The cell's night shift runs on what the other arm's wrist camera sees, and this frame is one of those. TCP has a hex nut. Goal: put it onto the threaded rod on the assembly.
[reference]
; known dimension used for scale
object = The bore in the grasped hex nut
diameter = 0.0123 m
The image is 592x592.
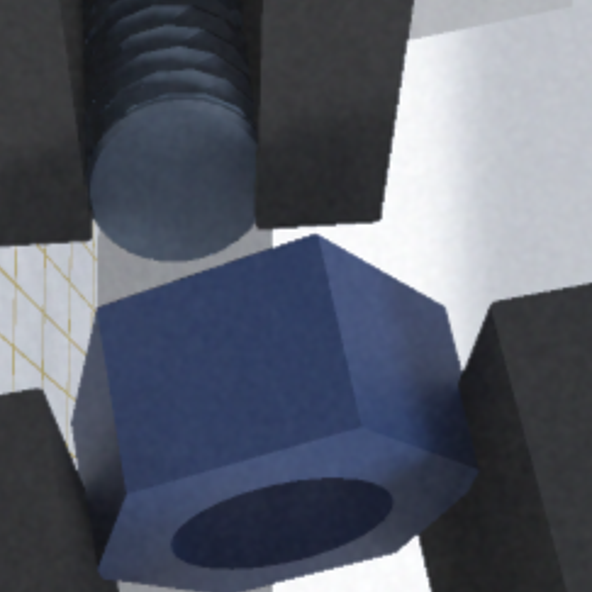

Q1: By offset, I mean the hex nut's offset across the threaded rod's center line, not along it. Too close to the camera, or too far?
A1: Too far.

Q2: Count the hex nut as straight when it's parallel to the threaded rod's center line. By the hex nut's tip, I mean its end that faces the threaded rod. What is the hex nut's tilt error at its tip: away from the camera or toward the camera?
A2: The tip is off by 10° toward the camera.

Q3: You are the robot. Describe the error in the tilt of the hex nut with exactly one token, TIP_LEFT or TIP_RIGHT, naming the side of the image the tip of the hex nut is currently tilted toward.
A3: TIP_LEFT

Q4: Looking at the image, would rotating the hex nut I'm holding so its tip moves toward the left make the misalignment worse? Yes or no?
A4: Yes

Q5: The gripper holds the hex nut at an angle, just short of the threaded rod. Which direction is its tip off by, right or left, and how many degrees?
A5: Left, 4 degrees

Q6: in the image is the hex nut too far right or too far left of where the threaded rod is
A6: too far right

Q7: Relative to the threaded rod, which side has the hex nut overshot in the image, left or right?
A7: Right

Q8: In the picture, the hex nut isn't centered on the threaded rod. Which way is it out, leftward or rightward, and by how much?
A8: Rightward, 2.9 mm
